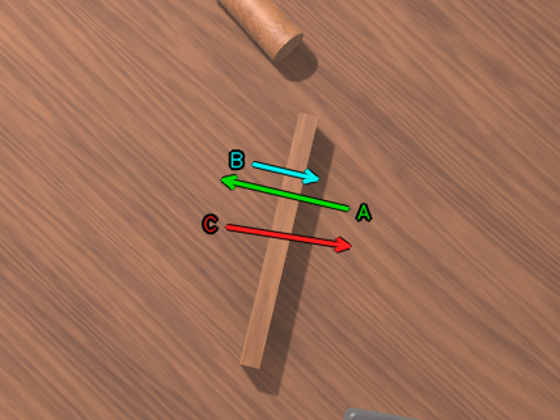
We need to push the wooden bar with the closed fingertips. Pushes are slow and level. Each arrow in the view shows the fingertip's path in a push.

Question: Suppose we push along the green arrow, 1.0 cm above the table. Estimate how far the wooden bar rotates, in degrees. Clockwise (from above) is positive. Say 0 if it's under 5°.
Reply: -43
